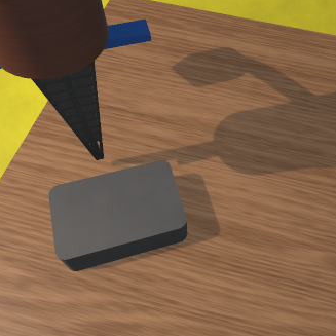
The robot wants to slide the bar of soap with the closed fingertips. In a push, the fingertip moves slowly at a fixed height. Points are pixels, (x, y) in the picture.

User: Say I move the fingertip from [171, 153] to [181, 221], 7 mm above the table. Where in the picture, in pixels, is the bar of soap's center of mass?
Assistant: [120, 214]

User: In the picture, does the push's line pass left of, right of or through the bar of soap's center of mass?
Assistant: Right of it

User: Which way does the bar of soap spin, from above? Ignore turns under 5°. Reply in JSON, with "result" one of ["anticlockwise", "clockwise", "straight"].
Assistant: {"result": "clockwise"}
